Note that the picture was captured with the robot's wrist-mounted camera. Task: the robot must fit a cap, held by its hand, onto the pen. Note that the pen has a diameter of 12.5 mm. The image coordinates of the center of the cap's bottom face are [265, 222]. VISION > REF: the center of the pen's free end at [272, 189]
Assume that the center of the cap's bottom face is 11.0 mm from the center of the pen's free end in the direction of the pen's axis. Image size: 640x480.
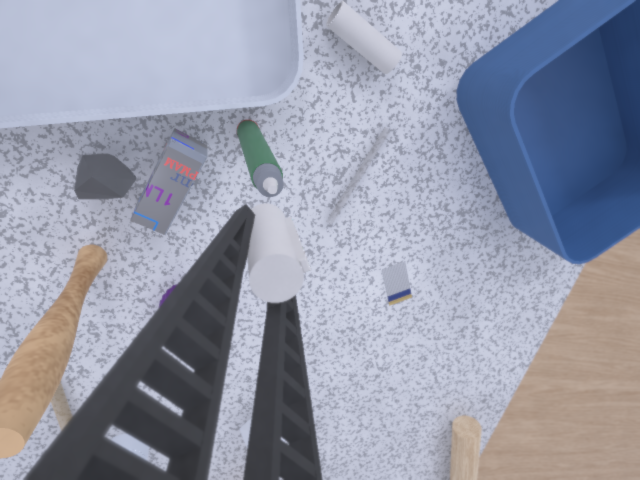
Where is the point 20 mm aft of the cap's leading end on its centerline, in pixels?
[269, 243]

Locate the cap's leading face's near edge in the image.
[258, 204]

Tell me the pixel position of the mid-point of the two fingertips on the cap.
[264, 233]

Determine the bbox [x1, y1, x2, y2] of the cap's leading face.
[244, 203, 285, 241]

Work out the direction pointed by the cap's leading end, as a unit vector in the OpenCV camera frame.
[-0.19, -0.39, 0.90]

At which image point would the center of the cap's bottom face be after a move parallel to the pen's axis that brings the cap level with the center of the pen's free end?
[262, 212]

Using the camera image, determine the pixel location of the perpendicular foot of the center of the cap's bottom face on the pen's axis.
[276, 199]

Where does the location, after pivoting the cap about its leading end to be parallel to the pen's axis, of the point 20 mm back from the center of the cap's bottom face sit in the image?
[272, 245]

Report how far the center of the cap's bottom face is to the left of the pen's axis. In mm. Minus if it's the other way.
+7.0

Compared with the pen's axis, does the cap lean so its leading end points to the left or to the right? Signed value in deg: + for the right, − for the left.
+2

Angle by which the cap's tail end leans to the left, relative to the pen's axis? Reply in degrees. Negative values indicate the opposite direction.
+2

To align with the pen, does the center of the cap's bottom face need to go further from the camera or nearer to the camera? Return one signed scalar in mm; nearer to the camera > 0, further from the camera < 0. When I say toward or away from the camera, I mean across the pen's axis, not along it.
+7.8

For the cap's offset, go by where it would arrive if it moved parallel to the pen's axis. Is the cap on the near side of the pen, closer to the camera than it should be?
No

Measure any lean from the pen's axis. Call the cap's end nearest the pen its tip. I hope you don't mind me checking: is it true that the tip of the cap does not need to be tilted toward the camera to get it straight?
No
